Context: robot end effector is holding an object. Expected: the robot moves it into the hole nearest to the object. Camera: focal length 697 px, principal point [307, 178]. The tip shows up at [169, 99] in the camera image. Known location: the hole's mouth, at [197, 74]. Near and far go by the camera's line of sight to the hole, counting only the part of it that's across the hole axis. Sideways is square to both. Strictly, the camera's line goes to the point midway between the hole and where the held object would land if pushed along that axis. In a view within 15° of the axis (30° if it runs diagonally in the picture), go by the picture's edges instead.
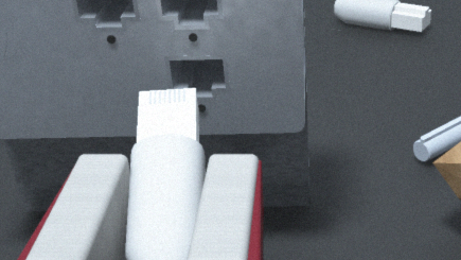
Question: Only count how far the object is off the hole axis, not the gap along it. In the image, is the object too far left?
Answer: Yes
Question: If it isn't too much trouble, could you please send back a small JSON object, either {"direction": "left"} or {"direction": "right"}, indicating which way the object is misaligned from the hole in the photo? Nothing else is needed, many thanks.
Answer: {"direction": "left"}
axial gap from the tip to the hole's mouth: 14.5 mm
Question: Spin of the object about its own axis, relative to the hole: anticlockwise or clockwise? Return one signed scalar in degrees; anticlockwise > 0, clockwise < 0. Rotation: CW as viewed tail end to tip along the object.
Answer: -1
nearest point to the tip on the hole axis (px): [188, 103]
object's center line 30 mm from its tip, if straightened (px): [141, 177]
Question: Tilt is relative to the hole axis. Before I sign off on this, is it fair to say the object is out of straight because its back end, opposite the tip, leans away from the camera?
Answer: Yes
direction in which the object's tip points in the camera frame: [-0.11, -0.79, 0.60]
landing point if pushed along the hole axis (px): [180, 71]
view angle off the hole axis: 26 deg
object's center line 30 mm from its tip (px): [167, 216]
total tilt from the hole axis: 21 deg
